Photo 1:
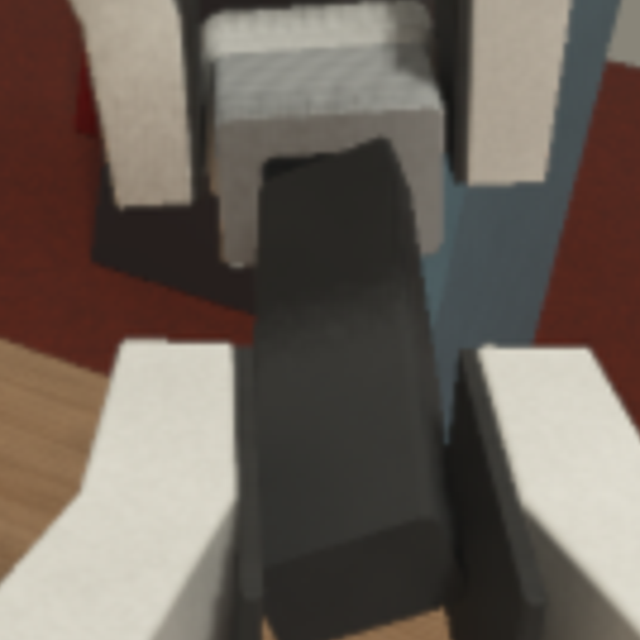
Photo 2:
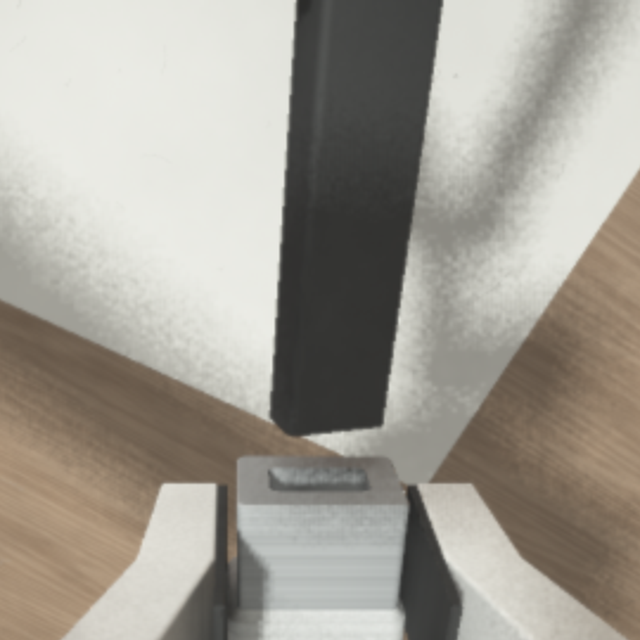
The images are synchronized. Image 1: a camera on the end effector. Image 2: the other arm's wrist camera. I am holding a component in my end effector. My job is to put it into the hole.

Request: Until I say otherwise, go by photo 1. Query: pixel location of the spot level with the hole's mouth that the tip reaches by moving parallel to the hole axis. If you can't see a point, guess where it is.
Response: x=328, y=147

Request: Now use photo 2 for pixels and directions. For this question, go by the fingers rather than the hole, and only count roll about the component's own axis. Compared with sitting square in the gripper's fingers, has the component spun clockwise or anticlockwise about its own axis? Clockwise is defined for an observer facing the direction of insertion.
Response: Anticlockwise

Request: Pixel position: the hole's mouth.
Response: x=318, y=479

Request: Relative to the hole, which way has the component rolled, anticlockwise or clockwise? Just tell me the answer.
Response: Anticlockwise

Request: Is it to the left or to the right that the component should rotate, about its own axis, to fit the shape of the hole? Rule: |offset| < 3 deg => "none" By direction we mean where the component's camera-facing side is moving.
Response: Left

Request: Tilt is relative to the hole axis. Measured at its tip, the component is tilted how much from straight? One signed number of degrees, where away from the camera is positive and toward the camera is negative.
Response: +2°

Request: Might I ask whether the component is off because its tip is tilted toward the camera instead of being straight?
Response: No

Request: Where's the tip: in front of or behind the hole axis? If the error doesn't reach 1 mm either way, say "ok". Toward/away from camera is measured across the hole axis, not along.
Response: In front

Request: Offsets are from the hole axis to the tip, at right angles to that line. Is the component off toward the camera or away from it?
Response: toward

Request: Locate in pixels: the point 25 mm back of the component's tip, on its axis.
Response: x=344, y=245

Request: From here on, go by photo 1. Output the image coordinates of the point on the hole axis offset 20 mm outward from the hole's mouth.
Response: x=341, y=272

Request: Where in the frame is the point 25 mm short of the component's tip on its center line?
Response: x=341, y=301

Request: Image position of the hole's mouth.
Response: x=330, y=189

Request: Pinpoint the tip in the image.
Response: x=335, y=193

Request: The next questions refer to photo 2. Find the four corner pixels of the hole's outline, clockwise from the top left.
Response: x=267, y=467, x=364, y=467, x=372, y=491, x=269, y=491

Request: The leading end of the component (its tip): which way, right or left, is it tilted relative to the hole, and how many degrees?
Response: Left, 2°

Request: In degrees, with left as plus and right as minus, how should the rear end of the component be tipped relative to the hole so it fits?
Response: +2°

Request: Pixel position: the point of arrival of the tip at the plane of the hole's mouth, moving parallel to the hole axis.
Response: x=321, y=493

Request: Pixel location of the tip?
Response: x=326, y=421
